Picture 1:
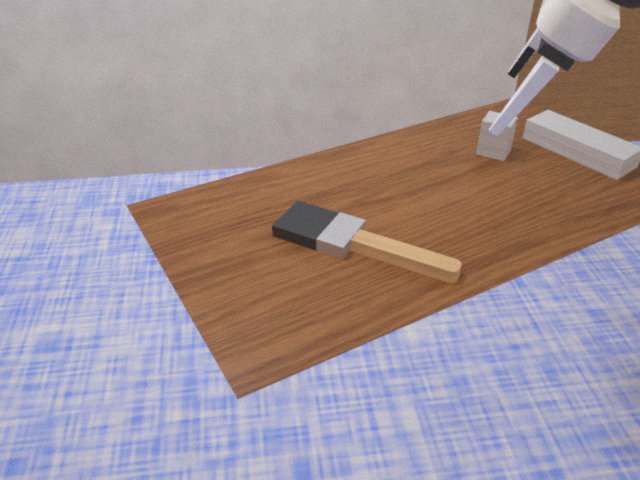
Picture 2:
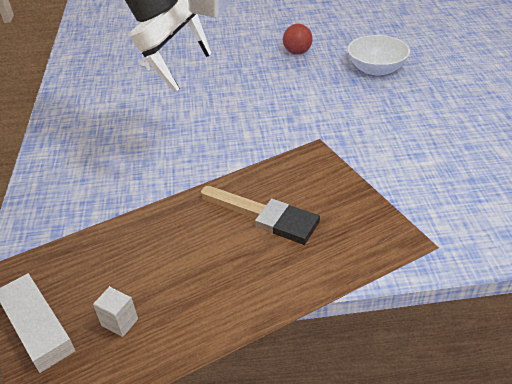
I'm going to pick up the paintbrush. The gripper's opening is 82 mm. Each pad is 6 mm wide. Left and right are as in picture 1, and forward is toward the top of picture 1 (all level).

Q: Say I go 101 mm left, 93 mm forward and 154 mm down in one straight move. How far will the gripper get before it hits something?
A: All the way
